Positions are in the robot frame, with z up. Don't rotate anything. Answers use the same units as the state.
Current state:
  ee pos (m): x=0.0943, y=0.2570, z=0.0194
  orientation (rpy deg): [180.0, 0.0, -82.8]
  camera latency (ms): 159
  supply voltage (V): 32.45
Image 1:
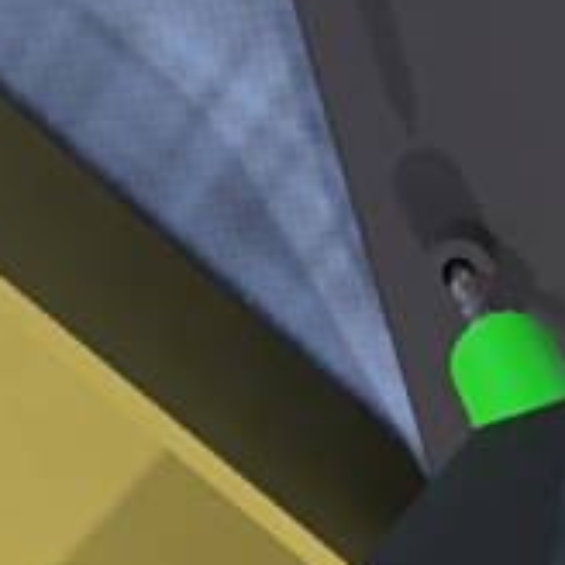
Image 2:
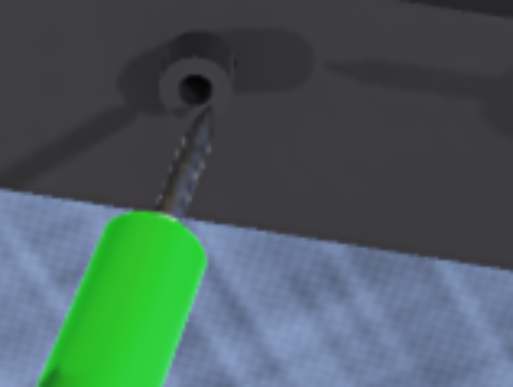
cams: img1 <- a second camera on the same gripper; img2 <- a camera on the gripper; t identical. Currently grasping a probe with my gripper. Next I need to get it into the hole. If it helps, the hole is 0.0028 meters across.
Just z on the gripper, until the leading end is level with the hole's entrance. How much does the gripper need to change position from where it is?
x=0.0000, y=0.0000, z=-0.0017

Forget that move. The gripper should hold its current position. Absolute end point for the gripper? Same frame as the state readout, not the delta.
x=0.0943, y=0.2570, z=0.0194
